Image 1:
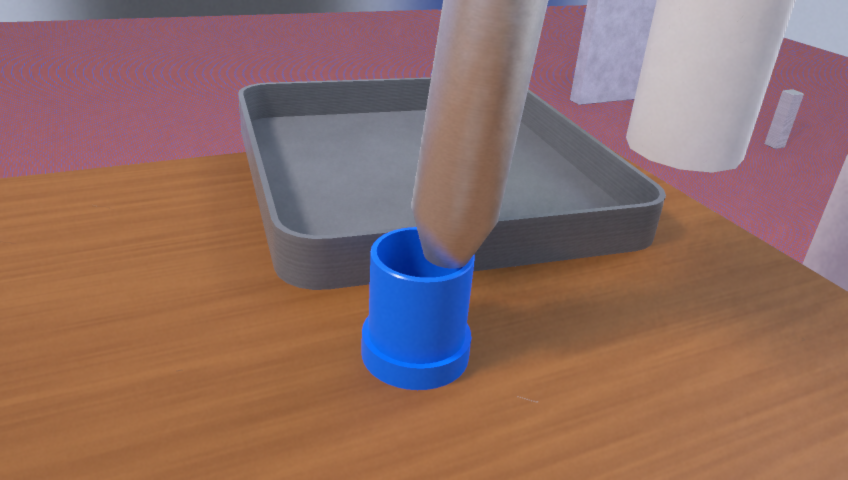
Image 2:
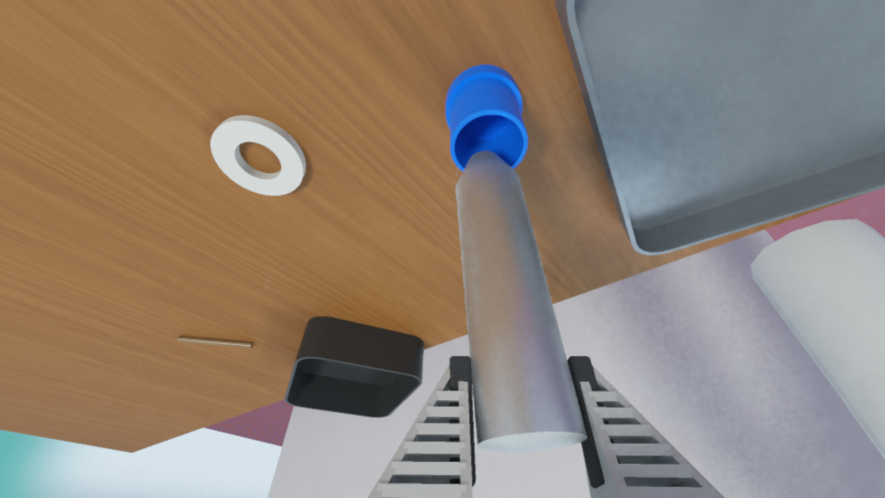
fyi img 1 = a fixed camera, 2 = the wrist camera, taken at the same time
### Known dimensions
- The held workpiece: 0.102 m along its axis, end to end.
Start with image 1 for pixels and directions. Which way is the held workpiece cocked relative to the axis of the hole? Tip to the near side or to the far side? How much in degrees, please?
Near side, 2 degrees
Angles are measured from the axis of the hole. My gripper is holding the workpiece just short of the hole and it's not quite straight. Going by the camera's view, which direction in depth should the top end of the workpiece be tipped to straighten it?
Toward the camera
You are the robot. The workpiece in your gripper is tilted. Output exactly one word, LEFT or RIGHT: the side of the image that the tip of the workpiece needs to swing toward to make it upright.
RIGHT
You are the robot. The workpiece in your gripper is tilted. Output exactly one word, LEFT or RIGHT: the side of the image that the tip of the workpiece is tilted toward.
LEFT
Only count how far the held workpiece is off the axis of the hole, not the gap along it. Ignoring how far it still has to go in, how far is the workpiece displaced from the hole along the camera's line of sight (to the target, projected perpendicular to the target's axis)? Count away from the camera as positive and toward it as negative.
-3 mm
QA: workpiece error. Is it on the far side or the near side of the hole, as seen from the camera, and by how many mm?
Near side, 3 mm
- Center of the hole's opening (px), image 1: (422, 252)
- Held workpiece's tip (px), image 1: (446, 256)
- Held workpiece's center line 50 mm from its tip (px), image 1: (478, 90)
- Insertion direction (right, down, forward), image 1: [-0.07, 0.86, 0.50]
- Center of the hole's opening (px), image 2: (488, 147)
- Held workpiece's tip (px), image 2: (483, 164)
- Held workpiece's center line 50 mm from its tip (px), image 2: (500, 261)
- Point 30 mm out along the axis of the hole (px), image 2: (495, 194)
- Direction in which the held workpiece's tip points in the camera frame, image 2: [-0.03, -0.79, 0.62]
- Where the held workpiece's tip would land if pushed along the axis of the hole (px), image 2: (483, 163)
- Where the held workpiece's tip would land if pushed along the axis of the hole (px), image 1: (446, 258)
